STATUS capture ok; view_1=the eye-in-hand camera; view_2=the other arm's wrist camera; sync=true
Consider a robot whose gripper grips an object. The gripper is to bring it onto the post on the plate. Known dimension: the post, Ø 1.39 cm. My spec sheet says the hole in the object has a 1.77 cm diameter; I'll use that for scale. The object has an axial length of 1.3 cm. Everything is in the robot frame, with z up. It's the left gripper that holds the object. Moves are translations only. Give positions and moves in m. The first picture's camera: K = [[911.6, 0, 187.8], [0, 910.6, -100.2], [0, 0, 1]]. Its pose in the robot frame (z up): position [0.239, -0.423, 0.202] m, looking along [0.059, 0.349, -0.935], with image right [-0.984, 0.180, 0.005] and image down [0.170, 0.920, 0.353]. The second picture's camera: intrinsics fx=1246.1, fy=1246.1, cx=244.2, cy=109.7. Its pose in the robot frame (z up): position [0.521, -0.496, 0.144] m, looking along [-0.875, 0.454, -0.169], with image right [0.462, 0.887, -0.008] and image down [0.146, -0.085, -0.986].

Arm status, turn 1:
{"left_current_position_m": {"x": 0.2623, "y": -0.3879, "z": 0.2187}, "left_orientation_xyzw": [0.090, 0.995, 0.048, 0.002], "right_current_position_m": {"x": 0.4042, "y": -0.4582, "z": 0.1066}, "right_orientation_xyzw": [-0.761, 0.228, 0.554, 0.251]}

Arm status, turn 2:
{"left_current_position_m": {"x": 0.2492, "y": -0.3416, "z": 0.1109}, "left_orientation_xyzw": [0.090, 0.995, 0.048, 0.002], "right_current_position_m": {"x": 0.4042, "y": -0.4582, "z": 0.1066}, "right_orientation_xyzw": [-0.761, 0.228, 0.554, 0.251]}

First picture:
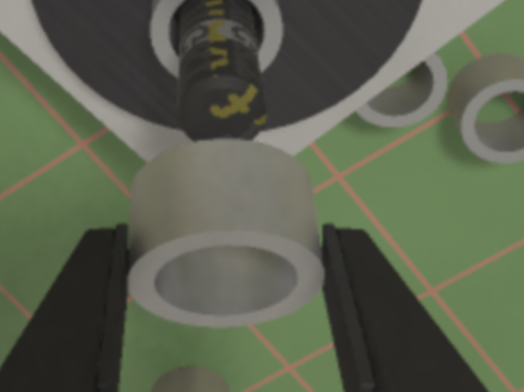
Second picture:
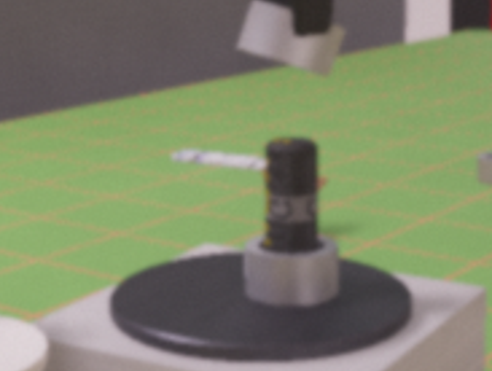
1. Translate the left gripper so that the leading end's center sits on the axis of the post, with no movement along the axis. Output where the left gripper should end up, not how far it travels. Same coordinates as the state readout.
{"x": 0.2486, "y": -0.3390, "z": 0.1109}
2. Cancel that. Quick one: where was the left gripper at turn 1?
{"x": 0.2623, "y": -0.3879, "z": 0.2187}
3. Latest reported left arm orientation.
[0.090, 0.995, 0.048, 0.002]
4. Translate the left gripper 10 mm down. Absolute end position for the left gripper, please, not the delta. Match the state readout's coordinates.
{"x": 0.2492, "y": -0.3416, "z": 0.1009}
